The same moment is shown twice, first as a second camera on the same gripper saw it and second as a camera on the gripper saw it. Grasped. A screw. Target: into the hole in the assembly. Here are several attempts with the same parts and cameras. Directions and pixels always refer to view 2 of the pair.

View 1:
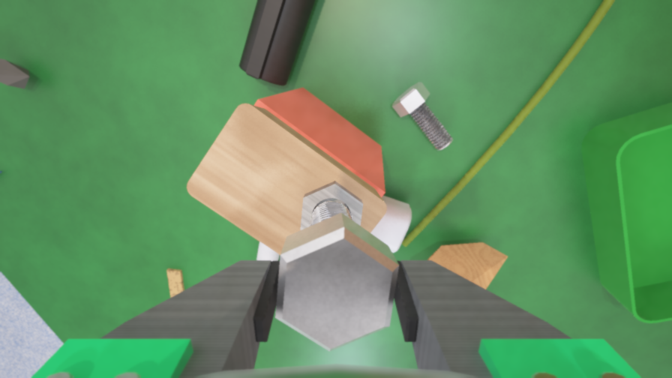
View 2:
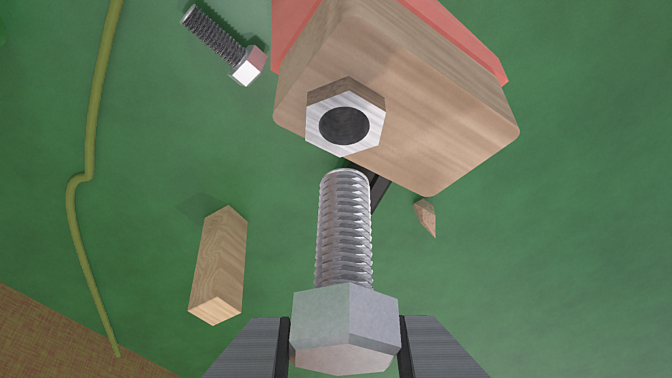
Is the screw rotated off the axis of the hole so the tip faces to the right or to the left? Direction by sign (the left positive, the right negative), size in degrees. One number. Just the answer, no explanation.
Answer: -1
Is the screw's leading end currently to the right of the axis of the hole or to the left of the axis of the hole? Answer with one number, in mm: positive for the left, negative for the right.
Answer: 0.1
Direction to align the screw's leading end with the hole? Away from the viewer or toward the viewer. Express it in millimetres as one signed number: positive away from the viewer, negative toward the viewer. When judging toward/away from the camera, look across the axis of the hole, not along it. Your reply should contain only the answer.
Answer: -4.8
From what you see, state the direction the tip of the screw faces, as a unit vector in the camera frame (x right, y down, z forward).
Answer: [0.03, -0.77, 0.63]

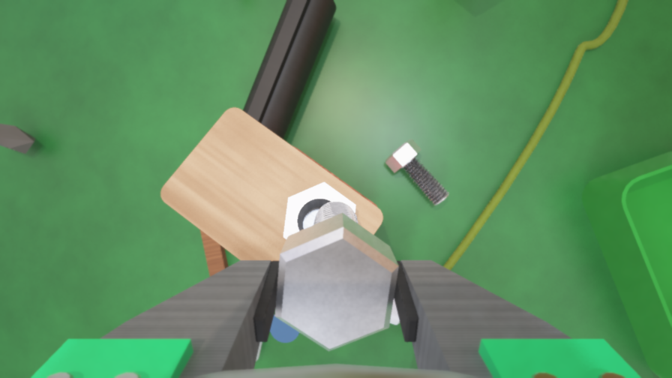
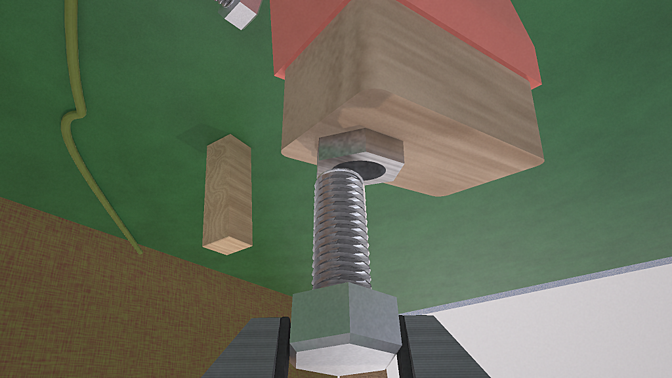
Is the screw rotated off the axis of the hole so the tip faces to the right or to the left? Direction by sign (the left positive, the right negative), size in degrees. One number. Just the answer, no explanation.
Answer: 1
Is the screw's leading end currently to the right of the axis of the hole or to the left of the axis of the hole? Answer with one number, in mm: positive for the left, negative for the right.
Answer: 6.1
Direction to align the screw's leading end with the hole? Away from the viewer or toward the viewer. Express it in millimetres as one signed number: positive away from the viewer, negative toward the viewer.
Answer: 0.4
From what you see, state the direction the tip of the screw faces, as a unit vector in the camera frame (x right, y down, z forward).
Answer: [-0.01, -0.77, 0.63]

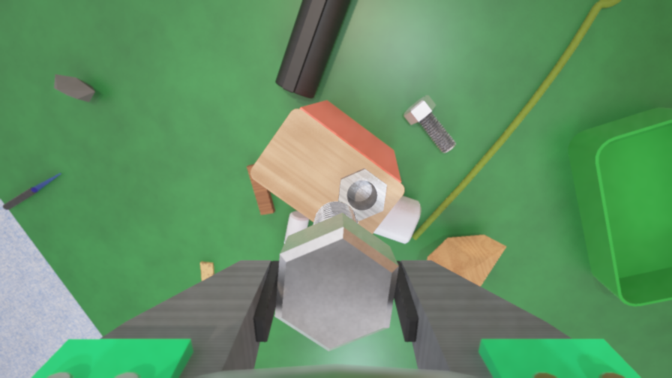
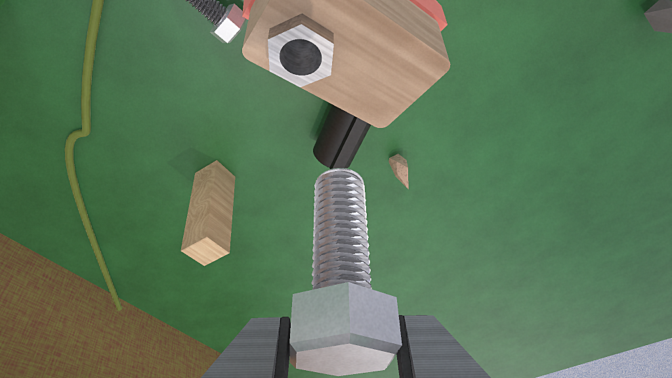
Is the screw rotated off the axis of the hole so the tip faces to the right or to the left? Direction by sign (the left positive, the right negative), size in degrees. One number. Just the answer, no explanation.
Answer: 0
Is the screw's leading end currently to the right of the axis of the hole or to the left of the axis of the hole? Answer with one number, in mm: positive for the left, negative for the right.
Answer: -14.8
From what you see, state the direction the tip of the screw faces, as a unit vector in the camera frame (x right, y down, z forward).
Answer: [-0.01, -0.77, 0.63]
